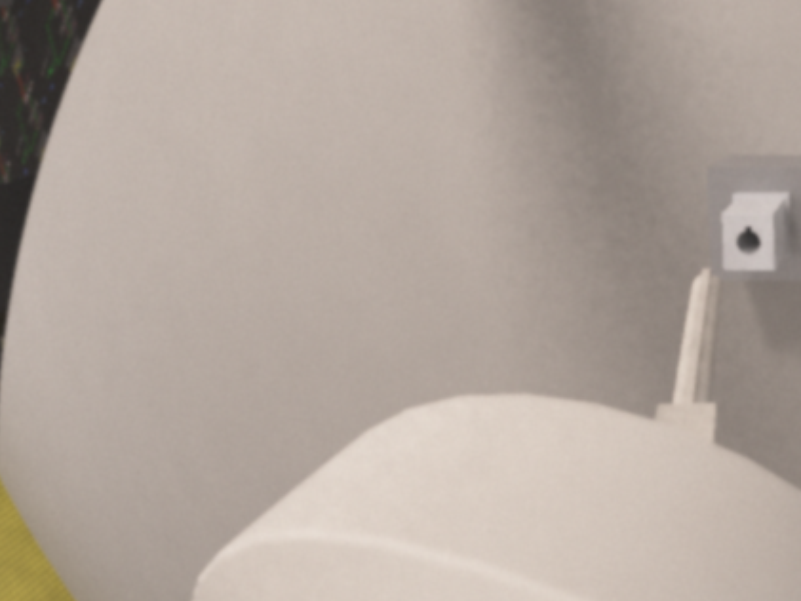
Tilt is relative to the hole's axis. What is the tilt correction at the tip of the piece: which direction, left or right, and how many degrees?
Right, 7.6°
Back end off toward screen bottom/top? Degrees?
Toward screen bottom, 13.4°
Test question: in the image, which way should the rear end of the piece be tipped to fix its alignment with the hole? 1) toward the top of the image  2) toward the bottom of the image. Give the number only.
1
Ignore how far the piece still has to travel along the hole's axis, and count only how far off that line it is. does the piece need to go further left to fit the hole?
no
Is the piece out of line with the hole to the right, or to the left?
left
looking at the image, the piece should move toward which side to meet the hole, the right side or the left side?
the right side
